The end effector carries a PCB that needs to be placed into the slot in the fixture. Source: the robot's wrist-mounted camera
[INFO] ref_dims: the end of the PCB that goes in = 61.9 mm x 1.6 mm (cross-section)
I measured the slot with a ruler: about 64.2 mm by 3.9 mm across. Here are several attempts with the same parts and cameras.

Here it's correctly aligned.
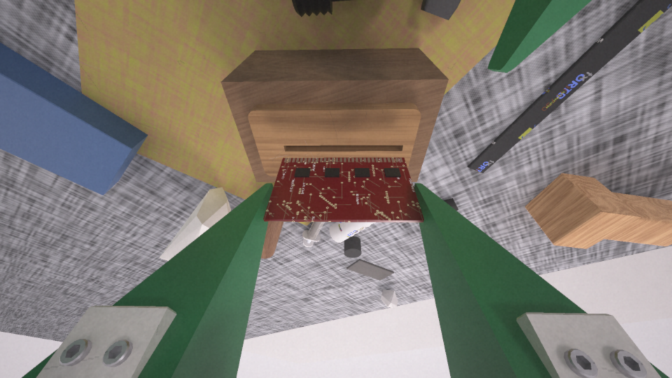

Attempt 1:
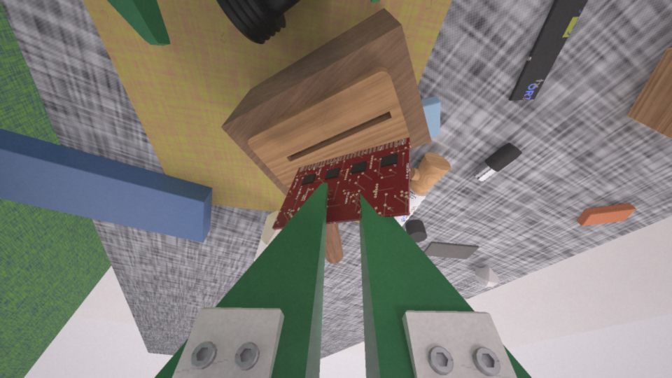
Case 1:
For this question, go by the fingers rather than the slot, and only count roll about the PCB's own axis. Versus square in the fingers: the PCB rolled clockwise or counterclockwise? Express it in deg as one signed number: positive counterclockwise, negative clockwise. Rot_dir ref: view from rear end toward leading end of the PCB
+27.6
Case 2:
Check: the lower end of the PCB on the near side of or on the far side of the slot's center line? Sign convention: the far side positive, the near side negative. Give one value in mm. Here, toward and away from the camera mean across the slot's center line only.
-0.7
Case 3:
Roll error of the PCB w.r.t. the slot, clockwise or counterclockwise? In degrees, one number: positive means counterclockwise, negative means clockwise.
+0.9
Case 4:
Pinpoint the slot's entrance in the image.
[335, 138]

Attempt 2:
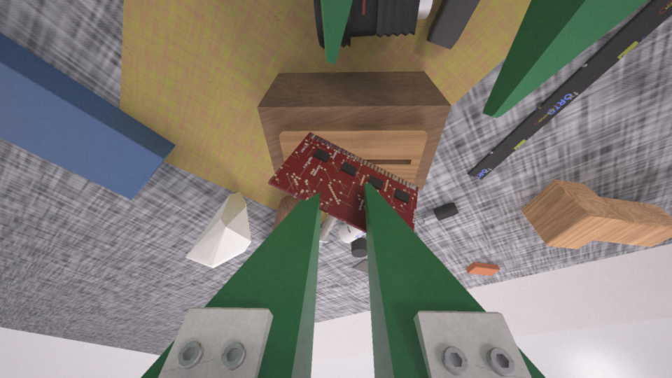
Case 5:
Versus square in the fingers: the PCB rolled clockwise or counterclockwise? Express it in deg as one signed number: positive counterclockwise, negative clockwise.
-20.9
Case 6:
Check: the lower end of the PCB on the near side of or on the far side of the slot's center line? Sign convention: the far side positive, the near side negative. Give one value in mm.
-16.1
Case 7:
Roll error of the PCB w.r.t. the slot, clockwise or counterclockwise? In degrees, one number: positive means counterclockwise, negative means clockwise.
-20.7
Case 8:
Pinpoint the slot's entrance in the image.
[359, 162]

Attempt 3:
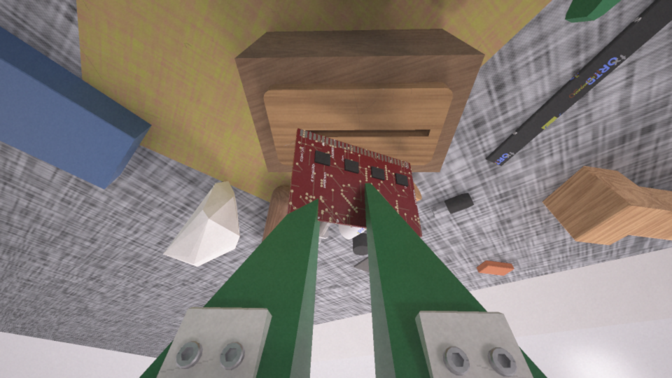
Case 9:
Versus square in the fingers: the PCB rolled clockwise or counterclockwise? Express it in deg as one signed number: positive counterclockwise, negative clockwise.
-26.1
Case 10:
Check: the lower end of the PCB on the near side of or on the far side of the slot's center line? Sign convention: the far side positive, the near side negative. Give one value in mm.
+2.9
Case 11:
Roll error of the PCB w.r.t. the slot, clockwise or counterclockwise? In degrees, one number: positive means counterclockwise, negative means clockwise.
-26.1
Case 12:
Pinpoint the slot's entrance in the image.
[364, 133]

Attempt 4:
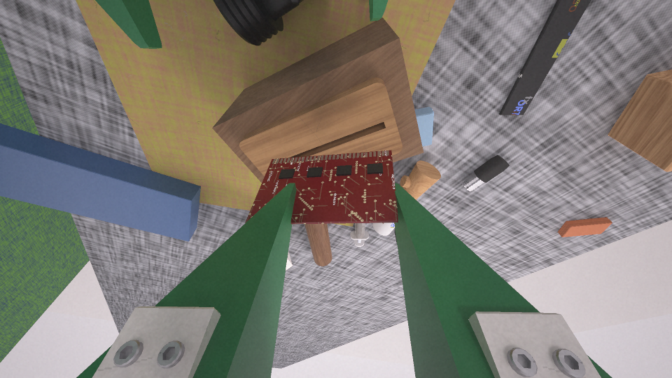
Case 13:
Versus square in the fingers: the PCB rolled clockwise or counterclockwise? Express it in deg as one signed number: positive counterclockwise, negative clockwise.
+8.8
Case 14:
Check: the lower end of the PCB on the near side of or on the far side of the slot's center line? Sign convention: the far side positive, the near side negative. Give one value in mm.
-2.6
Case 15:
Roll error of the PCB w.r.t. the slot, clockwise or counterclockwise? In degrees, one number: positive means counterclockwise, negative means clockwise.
-14.3
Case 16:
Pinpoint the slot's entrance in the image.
[328, 145]
